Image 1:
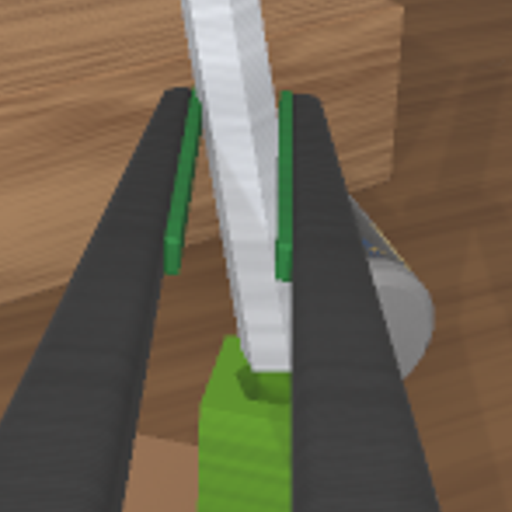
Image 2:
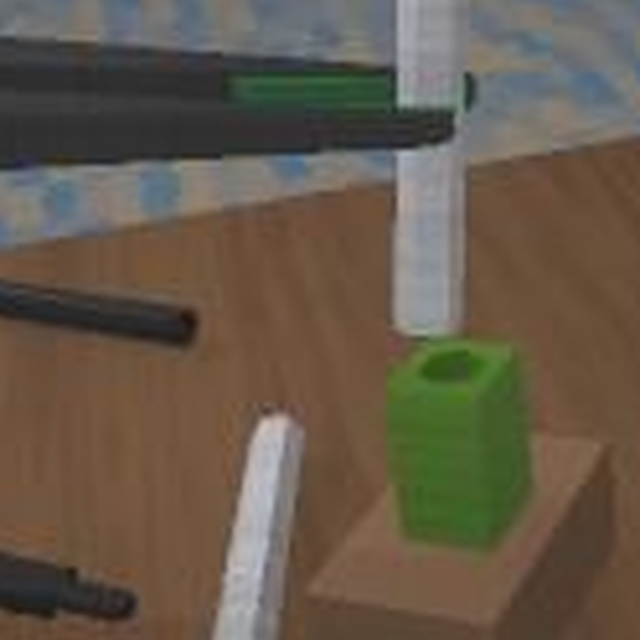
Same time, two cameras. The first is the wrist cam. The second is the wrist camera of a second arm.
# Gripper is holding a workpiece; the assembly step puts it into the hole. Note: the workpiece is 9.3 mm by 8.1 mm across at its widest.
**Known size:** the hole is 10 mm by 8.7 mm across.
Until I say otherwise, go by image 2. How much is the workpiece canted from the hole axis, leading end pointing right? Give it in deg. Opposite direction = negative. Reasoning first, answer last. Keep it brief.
Leading end at (429, 327)
30 mm back along its center line: (430, 116)
If it were straight, that would be at (404, 127)
The difference has a component of 27.6 px right
At about 7.47 px/mm, that's 27.6 / 7.47 = 3.7 mm
Its tail end leans asin(3.7 / 30) = 7° that way, so its leading end points left
Final answer: -7
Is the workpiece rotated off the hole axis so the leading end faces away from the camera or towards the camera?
Towards
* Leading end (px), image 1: (277, 350)
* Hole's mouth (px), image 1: (272, 379)
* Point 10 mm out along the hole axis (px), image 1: (275, 313)
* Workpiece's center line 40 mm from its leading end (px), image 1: (227, 49)
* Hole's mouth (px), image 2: (451, 366)
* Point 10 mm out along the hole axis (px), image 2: (444, 303)
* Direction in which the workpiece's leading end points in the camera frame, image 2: [-0.03, 0.98, 0.20]
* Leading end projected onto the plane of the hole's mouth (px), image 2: (434, 368)
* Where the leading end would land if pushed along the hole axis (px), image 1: (275, 393)
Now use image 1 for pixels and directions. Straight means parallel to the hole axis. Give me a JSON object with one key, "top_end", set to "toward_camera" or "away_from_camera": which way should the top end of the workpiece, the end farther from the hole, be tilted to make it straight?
{"top_end": "toward_camera"}
